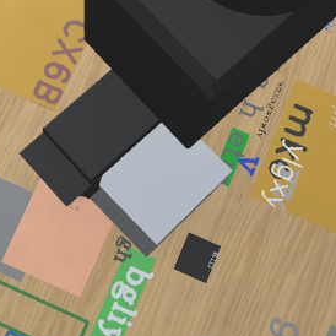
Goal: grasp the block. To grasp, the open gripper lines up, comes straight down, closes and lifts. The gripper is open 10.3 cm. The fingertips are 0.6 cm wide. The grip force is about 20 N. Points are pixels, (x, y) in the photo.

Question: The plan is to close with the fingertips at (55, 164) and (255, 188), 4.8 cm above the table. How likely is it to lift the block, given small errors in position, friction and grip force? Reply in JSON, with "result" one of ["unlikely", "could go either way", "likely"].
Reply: {"result": "could go either way"}
